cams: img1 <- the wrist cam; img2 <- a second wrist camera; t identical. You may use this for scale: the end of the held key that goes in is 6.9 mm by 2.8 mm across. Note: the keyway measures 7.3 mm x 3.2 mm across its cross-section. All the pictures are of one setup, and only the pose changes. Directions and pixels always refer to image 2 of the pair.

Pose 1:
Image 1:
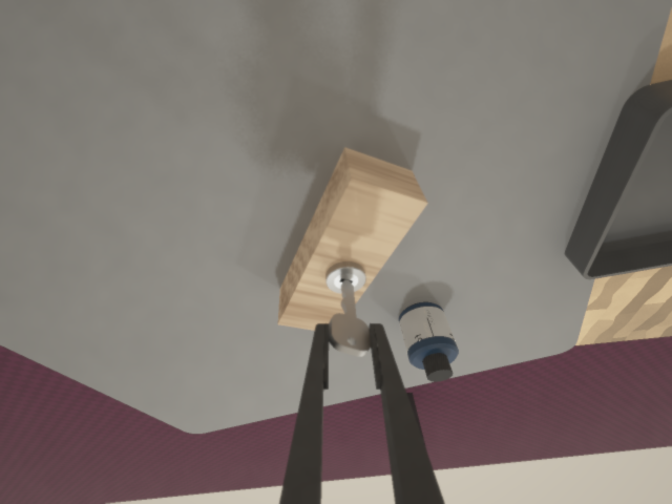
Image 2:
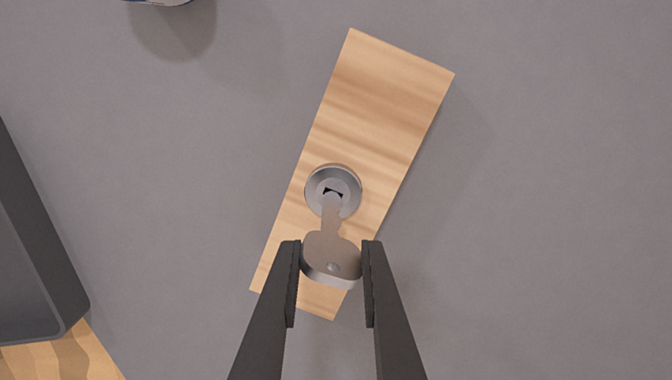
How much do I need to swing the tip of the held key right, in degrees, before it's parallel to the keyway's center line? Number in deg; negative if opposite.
6
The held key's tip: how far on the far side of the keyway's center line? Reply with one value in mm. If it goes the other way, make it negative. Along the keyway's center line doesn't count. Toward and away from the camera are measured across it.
0.1
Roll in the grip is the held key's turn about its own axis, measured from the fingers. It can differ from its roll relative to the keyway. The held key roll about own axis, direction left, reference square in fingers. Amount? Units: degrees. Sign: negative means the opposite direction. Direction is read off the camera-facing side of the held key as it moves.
-22
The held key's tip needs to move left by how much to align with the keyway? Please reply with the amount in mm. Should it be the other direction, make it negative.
0.0
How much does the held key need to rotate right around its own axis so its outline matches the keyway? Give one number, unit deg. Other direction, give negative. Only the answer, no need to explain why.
0
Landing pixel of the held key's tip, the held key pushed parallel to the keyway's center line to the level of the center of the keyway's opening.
[332, 194]
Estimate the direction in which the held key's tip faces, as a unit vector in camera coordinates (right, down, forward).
[0.00, -0.52, 0.85]

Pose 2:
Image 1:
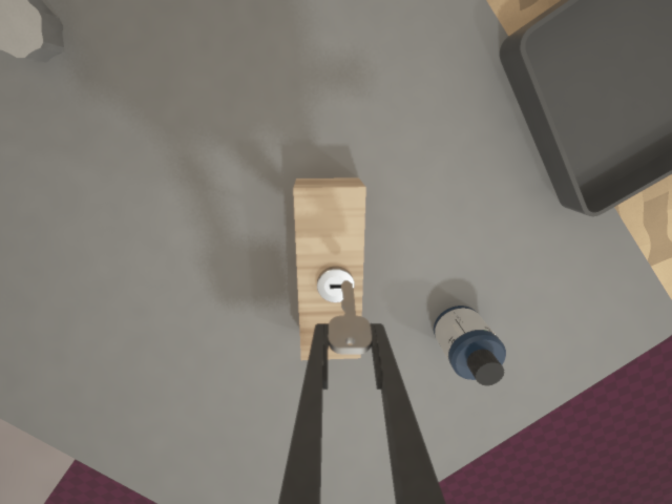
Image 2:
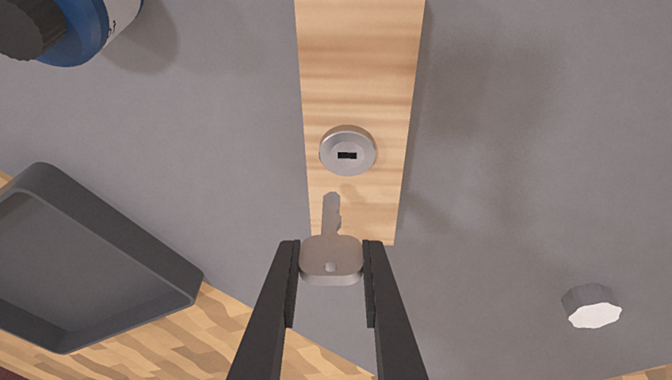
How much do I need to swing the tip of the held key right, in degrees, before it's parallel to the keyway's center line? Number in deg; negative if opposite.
2
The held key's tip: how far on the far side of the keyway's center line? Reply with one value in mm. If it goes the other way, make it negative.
9.4
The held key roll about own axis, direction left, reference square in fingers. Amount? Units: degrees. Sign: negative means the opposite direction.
0
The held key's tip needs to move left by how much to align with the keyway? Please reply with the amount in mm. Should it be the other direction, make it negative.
-4.4
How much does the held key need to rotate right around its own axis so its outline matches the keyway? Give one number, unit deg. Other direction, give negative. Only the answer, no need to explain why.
0
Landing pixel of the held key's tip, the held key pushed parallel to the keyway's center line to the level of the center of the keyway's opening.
[334, 173]
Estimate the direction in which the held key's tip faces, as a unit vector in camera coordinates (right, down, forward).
[0.00, -0.52, 0.85]
